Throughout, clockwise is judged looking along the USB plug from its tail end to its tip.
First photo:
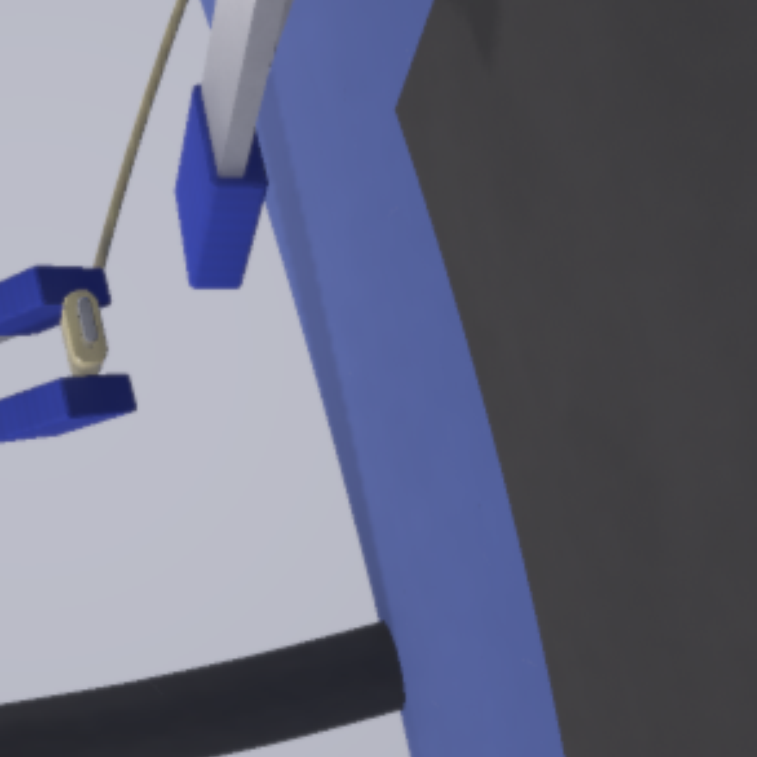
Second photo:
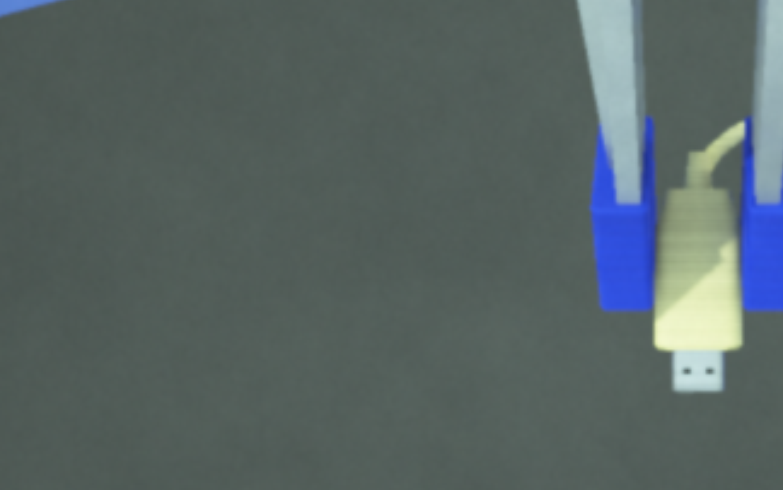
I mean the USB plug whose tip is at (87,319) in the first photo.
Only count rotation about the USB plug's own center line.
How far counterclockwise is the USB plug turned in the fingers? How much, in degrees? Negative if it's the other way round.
+1
